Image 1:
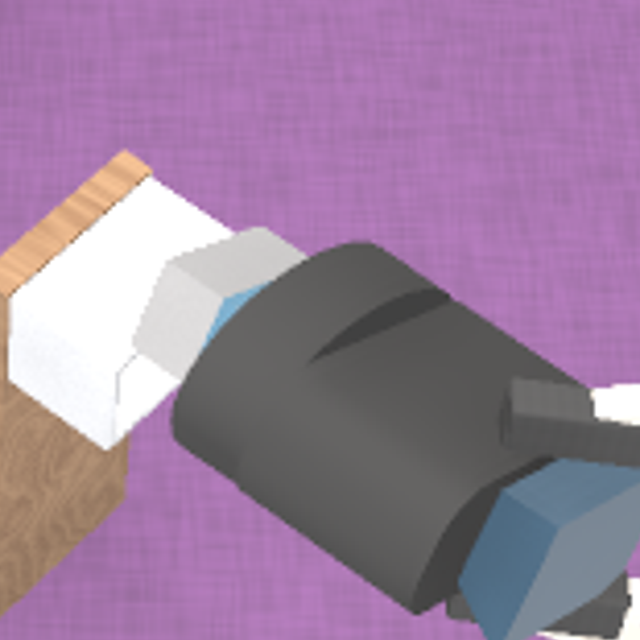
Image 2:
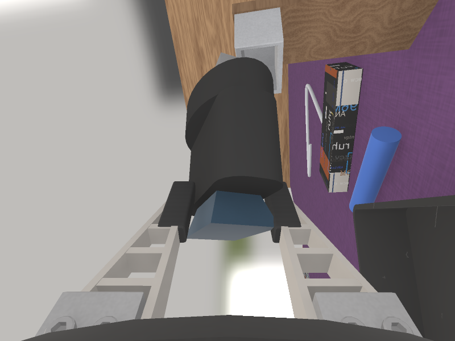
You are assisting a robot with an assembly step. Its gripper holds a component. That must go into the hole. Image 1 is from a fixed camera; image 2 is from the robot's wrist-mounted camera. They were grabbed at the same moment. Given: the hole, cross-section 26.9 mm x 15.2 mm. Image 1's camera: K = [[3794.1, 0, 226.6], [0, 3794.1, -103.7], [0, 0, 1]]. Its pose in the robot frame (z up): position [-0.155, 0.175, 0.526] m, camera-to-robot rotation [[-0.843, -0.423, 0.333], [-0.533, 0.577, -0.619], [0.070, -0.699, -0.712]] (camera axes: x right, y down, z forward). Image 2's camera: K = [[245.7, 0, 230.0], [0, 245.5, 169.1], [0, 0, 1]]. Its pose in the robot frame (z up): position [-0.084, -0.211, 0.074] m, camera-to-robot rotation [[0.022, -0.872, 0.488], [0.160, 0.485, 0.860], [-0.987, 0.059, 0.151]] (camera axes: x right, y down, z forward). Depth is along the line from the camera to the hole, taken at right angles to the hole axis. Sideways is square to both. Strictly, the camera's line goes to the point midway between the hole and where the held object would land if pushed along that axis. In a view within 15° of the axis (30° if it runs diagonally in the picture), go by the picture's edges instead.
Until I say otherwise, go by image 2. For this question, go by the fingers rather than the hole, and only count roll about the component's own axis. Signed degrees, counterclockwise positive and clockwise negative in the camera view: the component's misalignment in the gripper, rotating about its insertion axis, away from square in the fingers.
-20°
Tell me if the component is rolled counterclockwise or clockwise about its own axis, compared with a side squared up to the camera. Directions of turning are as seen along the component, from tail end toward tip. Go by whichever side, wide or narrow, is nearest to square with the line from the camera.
clockwise
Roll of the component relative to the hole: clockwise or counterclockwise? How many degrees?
clockwise, 29 degrees
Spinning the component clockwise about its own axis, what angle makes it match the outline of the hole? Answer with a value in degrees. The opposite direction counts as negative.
-29
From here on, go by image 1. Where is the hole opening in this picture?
[180, 348]
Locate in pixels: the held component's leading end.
[193, 282]
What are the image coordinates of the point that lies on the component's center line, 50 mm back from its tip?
[465, 470]
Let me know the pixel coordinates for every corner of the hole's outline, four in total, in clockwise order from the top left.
[124, 371], [240, 264], [233, 327], [119, 433]
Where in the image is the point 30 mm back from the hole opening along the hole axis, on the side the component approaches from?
[337, 459]
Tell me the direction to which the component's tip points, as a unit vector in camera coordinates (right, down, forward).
[-0.77, -0.49, 0.41]
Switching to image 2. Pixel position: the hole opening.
[260, 73]
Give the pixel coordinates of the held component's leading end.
[226, 77]
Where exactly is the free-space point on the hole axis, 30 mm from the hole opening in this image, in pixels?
[263, 129]
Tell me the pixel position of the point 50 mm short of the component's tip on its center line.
[225, 177]
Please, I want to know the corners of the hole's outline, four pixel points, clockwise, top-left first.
[240, 51], [277, 47], [277, 91], [247, 94]
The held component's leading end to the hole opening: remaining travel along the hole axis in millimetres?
0.7 mm
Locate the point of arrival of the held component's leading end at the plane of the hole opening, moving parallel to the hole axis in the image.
[227, 76]
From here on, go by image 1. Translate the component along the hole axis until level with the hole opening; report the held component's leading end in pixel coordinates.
[189, 280]
